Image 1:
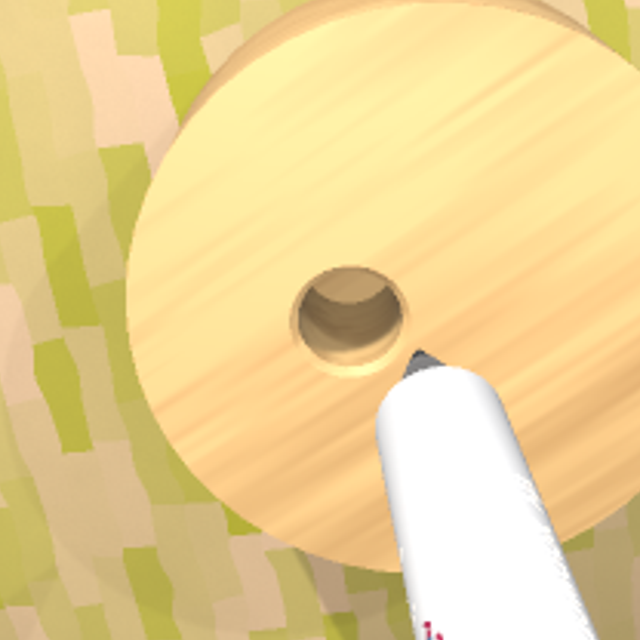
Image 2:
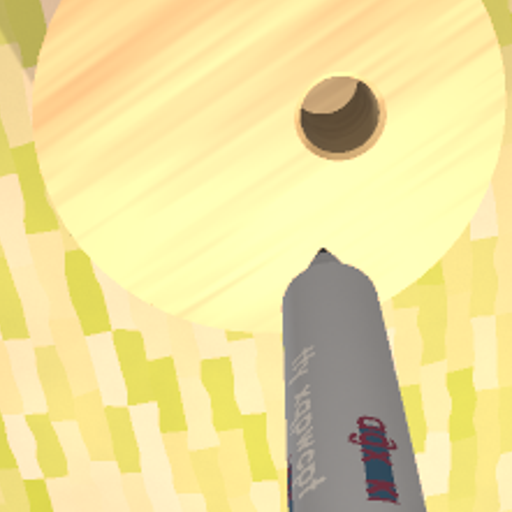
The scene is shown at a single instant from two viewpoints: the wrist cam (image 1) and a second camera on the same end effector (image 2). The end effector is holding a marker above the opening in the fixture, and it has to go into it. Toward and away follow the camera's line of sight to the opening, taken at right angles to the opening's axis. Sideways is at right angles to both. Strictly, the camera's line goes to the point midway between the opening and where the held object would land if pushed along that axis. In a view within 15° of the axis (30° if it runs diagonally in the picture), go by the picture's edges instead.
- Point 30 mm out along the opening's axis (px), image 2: x=361, y=159
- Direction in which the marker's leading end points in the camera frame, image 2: [0.07, -0.27, 0.96]
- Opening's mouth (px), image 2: x=340, y=116
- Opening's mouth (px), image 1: x=350, y=322
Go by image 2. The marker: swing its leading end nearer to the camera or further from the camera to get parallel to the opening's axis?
Nearer
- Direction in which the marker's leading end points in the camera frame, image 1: [-0.06, -0.28, 0.96]
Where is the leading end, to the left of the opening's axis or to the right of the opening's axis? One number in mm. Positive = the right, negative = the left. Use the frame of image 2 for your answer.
-14.1
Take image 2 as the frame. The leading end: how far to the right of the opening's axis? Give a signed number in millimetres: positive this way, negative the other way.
-14.1
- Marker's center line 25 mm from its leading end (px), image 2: x=331, y=312
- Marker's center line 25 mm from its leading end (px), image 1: x=443, y=434
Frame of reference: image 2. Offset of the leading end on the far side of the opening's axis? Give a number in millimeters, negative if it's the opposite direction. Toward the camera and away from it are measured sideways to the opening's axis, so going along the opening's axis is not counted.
9.4
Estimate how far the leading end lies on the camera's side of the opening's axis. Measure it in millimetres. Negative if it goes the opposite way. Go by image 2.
-9.4
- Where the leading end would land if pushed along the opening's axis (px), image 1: x=402, y=252
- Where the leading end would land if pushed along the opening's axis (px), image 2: x=299, y=171
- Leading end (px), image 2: x=322, y=251
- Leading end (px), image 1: x=418, y=354
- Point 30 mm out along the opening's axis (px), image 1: x=352, y=393
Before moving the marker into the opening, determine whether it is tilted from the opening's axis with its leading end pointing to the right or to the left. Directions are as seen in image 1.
Left
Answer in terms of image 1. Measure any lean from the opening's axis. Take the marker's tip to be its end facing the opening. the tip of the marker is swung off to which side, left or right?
left
